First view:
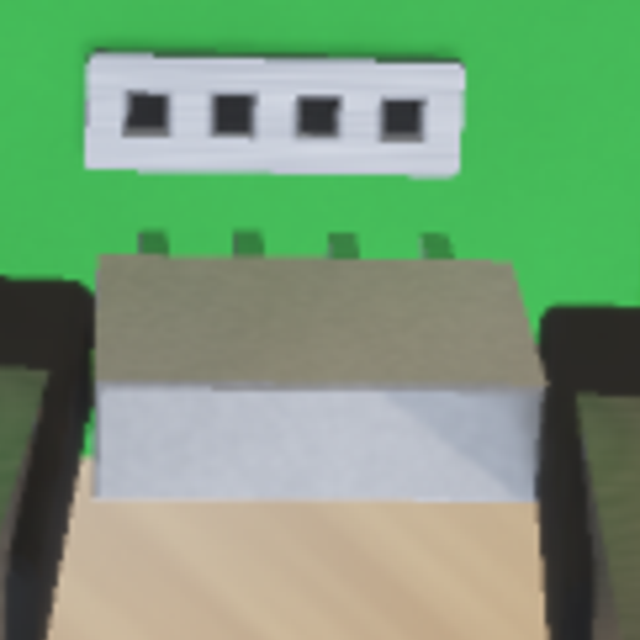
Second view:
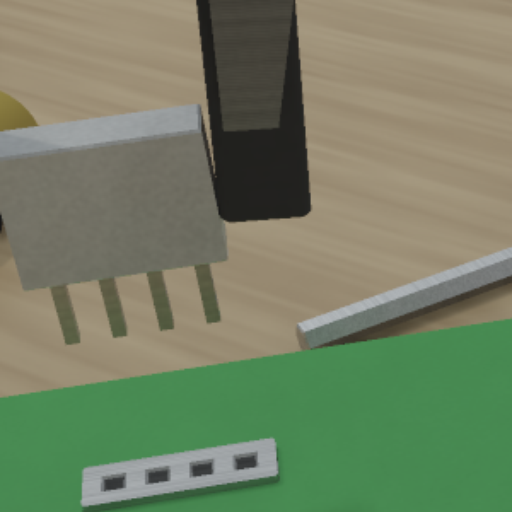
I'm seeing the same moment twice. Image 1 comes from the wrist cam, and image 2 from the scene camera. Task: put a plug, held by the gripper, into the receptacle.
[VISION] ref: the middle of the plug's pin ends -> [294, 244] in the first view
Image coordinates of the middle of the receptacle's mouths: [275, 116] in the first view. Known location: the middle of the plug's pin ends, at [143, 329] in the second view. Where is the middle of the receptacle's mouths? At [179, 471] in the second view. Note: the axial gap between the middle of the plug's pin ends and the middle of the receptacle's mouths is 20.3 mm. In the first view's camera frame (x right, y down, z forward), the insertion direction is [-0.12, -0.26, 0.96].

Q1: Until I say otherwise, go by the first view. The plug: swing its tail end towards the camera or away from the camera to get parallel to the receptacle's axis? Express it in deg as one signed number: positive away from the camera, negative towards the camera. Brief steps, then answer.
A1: If it were straight, the plug would be seen about 23° from end-on
It's seen about 23° from end-on
Its tail end leans 23 - 23 = 0°
Final answer: 0

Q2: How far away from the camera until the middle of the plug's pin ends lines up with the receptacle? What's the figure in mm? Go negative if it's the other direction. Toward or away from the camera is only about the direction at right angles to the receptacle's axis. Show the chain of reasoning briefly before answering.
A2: The first view: leading end at [294, 244], receptacle at [275, 116]
The second view: leading end at [143, 329], receptacle at [179, 471]
Let g be the gap along the axis, d the offset away from the first view's camera, and s the offset to the right in the first view
s ≈ 0.1 mm
In the first view it looks 7.0 mm out along the axis: 0.36 g + 0.93 d = 7.0
In the second view it looks 16.0 mm out along the axis: 0.8 g + 0.6 d - 0.02 s = 16.0
Solving: g = 20.2 mm, d = -0.3 mm
Final answer: 0.3
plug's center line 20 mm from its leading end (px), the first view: [315, 403]
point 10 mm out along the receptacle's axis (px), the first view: [283, 179]
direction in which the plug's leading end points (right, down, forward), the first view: [-0.12, -0.25, 0.96]
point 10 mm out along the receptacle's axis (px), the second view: [162, 402]
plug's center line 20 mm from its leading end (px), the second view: [104, 169]
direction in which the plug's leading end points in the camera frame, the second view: [0.07, 0.79, 0.61]
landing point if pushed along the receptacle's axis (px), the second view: [179, 473]
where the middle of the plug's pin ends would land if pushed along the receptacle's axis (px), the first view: [277, 111]

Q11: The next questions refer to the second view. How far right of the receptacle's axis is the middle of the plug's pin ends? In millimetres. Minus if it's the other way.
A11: -0.1
